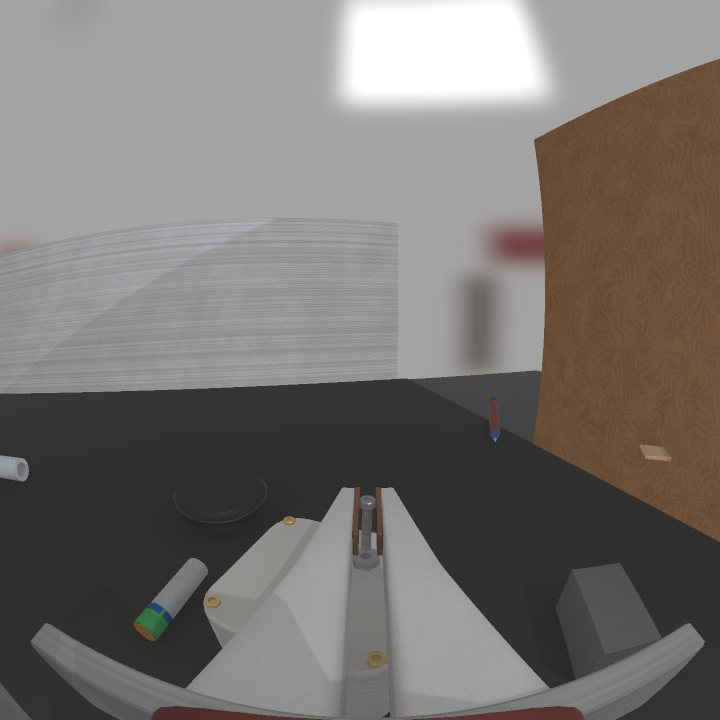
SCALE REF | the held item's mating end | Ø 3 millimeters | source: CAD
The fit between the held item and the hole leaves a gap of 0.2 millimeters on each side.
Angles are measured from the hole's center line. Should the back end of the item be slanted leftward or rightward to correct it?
It should be slanted leftward.

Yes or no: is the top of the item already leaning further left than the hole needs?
no

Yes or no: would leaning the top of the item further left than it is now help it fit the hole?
yes
